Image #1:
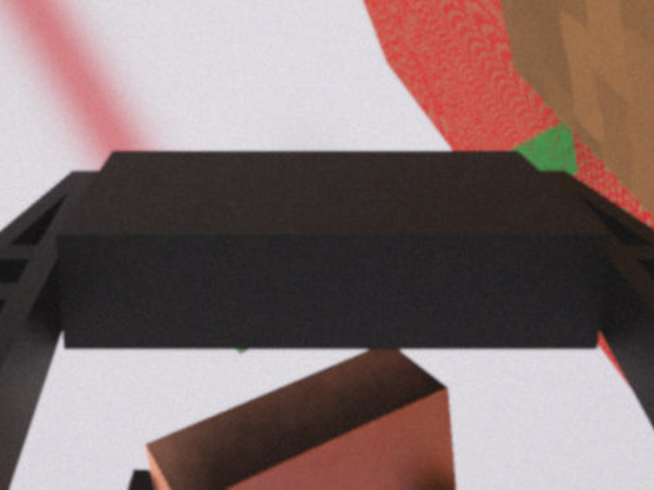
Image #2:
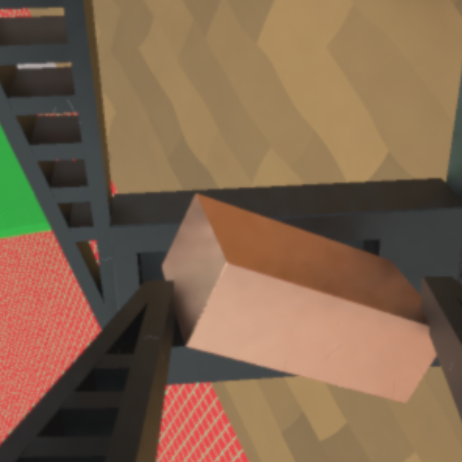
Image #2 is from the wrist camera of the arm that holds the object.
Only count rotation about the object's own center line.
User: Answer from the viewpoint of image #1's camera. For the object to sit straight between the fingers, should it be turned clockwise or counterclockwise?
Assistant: Clockwise

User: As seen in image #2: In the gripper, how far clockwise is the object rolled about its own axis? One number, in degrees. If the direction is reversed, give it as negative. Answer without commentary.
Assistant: 26.5

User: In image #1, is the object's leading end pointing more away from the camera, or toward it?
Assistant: Toward

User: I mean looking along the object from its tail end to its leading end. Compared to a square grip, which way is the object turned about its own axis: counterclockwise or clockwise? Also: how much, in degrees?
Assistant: 26.5 degrees clockwise
